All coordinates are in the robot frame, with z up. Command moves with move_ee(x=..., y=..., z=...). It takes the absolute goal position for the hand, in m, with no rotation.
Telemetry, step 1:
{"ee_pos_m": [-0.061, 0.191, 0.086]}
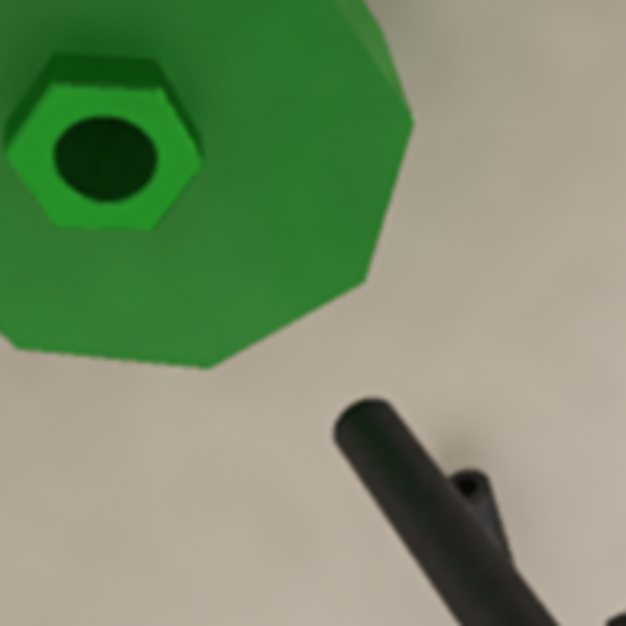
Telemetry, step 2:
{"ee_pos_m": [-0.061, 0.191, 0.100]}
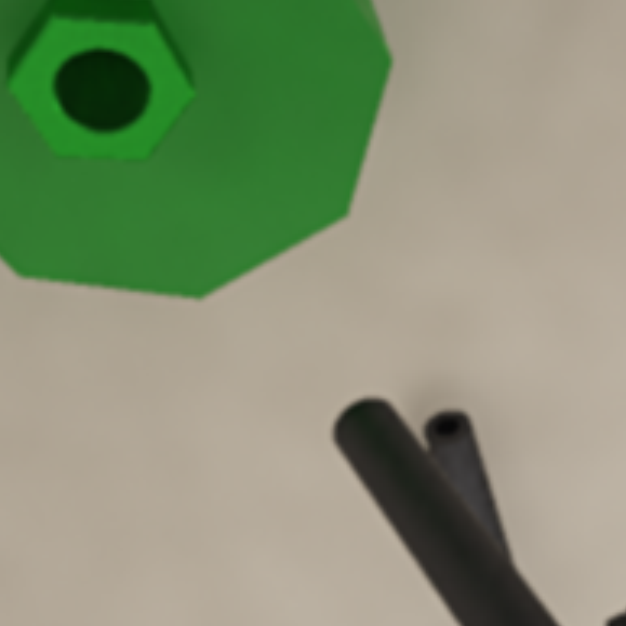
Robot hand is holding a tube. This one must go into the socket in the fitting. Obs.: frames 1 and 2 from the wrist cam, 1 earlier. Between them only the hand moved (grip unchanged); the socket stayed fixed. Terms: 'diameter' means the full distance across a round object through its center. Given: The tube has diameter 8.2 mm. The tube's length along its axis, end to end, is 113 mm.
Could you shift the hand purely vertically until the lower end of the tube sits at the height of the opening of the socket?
move_ee(x=-0.061, y=0.191, z=0.077)
